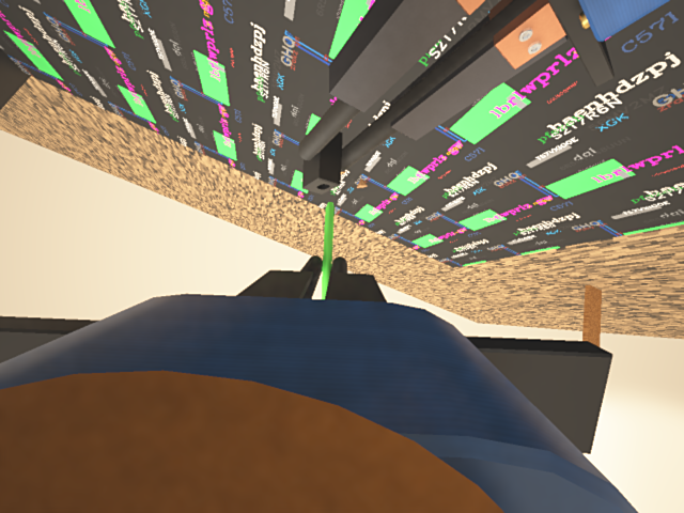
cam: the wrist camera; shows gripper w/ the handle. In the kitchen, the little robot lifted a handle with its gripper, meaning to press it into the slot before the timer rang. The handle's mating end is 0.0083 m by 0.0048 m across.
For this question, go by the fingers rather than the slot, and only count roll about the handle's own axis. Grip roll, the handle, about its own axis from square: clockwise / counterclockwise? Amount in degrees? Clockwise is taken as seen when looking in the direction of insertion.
Hard to tell from this view: probably between 34.0° clockwise and 6.0° counterclockwise. A closer look or another angle would help.

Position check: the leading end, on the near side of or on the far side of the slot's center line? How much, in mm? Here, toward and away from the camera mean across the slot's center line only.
far side, 3.4 mm

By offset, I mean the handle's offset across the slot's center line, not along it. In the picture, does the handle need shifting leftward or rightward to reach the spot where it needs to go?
It needs shifting leftward.

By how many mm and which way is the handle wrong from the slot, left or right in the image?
5.2 mm right

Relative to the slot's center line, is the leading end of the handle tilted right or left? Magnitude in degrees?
0.0°

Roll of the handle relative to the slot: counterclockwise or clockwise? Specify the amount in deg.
Unclear from this view: somewhere between 0.0° and 40.0° counterclockwise. I'd look again from closer, or from another side.

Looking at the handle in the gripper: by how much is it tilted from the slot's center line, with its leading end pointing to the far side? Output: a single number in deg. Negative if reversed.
0.0

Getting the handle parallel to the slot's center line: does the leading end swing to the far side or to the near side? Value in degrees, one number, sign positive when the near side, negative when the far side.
0.0

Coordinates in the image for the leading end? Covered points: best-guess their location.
[330, 203]

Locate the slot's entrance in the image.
[323, 186]

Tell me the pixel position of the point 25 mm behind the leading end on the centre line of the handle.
[328, 239]

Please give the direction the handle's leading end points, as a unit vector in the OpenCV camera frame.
[0.04, -0.99, 0.11]

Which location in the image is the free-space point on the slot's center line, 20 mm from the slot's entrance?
[321, 216]

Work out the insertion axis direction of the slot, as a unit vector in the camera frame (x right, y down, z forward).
[0.04, -0.99, 0.11]

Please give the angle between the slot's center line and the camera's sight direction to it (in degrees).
68.9°

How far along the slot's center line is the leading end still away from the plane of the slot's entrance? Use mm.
9.6 mm

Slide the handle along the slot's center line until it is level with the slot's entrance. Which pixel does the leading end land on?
[330, 189]
